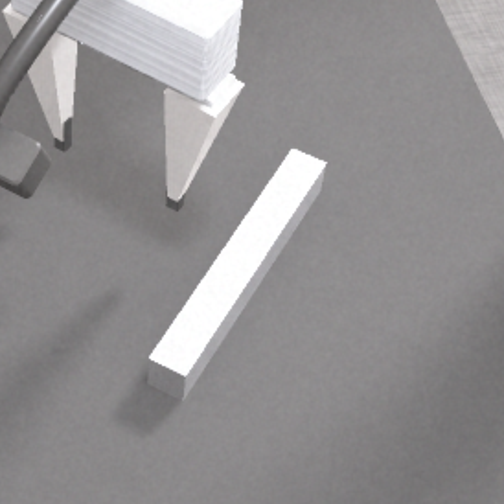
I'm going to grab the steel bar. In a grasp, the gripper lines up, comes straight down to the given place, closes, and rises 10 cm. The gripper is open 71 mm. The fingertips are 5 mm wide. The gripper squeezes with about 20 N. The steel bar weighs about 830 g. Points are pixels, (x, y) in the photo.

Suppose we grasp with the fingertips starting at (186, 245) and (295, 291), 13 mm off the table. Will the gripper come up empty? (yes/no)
no
